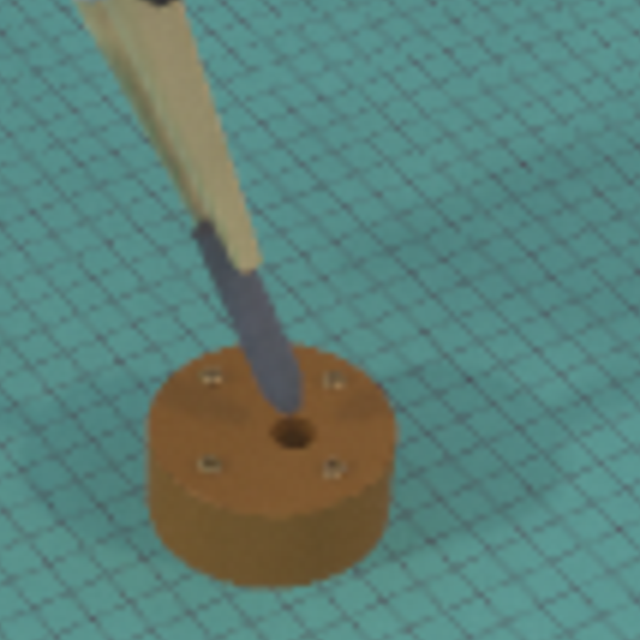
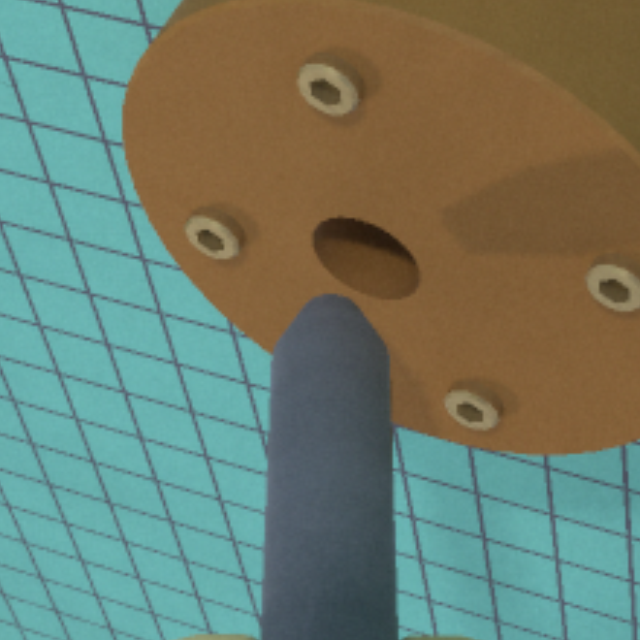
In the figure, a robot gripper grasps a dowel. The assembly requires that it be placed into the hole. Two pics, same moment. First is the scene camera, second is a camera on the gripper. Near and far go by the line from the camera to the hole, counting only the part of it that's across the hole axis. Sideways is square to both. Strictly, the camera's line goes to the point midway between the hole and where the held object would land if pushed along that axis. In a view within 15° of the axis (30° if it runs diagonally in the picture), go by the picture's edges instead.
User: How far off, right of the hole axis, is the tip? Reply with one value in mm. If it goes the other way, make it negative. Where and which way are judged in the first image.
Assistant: -0.6

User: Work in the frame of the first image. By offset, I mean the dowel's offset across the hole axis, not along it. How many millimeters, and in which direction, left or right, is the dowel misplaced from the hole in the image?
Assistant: 0.6 mm, left

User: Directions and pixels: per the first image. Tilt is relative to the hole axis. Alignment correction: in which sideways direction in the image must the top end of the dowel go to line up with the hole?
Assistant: Right

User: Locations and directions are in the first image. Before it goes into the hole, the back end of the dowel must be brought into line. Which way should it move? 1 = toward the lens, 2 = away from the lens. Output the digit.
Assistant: 1

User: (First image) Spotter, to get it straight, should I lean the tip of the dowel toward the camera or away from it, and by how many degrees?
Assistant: Away from the camera, 16°
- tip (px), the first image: (292, 407)
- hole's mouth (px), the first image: (293, 432)
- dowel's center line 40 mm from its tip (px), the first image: (218, 237)
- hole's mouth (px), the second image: (366, 259)
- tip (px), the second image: (330, 318)
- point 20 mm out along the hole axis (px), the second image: (259, 445)
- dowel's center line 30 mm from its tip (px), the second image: (329, 589)
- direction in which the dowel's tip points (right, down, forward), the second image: [-0.07, -0.61, 0.79]
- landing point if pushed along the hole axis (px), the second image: (367, 254)
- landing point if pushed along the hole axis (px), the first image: (290, 433)
